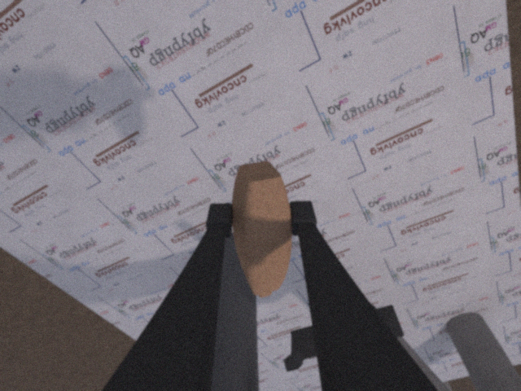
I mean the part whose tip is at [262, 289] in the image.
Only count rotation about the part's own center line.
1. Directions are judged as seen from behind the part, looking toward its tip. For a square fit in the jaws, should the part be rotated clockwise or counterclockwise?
Clockwise
